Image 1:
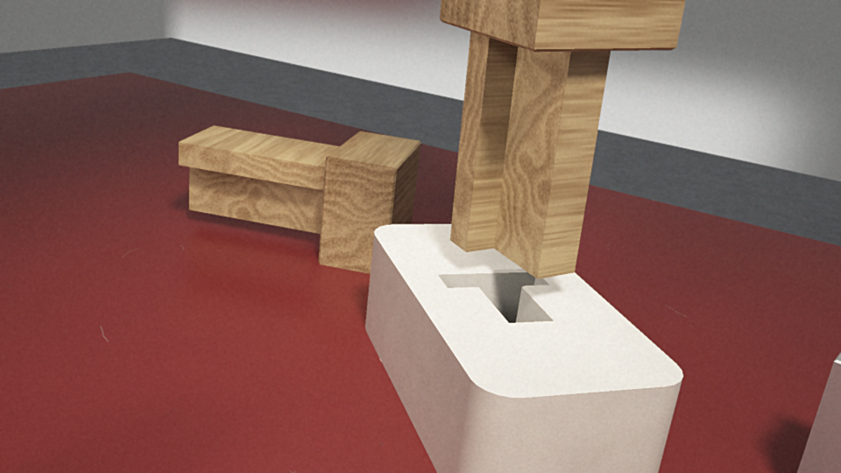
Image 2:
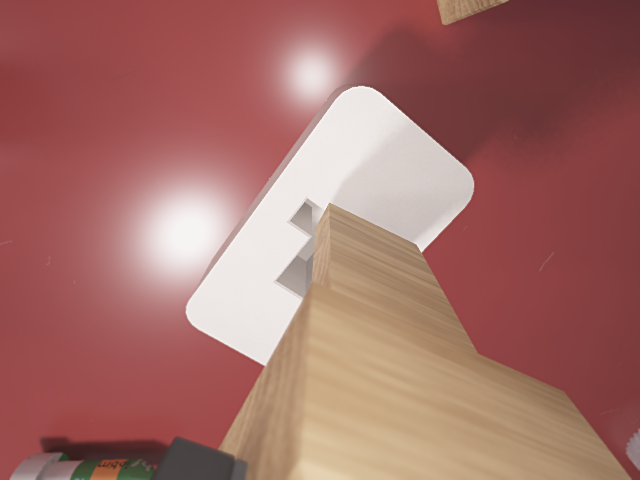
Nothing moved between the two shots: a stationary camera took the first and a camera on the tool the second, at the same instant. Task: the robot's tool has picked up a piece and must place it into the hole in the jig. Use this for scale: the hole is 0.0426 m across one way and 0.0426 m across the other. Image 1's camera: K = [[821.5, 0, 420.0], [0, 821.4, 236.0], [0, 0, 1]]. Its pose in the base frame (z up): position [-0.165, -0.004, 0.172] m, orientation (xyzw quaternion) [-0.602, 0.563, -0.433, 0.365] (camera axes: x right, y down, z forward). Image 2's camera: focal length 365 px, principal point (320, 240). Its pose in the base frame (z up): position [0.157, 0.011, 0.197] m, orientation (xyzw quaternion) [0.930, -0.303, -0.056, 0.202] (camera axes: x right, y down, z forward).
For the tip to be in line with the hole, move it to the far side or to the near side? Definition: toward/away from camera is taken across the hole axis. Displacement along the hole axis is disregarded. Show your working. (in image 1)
Image 1: tip at (523, 254), hole at (509, 294)
Image 2: tip at (350, 263), hole at (316, 259)
Let g be the gap along the axis, d the offset away from image 1's camera, and s the offset to the right in image 1
s ≈ 2.8 mm
In image 1 it looks 16.2 mm out along the axis: 0.91 g + 0.41 d = 16.2
In image 2 it looks 14.4 mm across the axis (right is positive): 0.91 d + 0.41 s = 14.4
Solving: g = 11.2 mm, d = 14.6 mm
=> Near side

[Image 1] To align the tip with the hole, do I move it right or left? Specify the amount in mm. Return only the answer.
Left, 2.8 mm

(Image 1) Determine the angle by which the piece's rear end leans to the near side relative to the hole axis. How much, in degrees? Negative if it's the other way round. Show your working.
Tip at (523, 254)
50 mm back along its center line: (540, 127)
If it were straight, that would be at (544, 127)
The difference has a component of 0.7 px to the near side
At about 0.6 px/mm, that's 0.7 / 0.6 = 1.2 mm
Its rear end leans asin(1.2 / 50) = 1° that way, so its tip points to the far side
=> +1

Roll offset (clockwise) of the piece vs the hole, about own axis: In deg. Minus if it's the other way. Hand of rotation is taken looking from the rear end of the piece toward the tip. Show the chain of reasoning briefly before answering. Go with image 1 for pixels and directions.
Across its tip, its midline runs from (477, 260) to (566, 247)
Matched to the hole, that would run from (473, 256) to (572, 251)
So it's rolled about 11° counterclockwise
=> -11

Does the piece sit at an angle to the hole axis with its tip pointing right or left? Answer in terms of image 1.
Right
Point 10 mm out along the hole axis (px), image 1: (513, 269)
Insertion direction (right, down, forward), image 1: [-0.11, 0.93, 0.36]
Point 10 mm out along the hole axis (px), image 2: (317, 270)
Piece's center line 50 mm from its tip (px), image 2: (359, 337)
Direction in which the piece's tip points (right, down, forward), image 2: [0.02, -0.40, 0.92]
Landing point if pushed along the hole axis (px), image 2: (347, 252)
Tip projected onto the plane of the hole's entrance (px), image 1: (519, 280)

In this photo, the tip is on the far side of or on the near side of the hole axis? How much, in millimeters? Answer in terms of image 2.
Near side, 2.1 mm

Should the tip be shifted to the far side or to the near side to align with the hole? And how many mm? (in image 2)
Far side, 2.1 mm
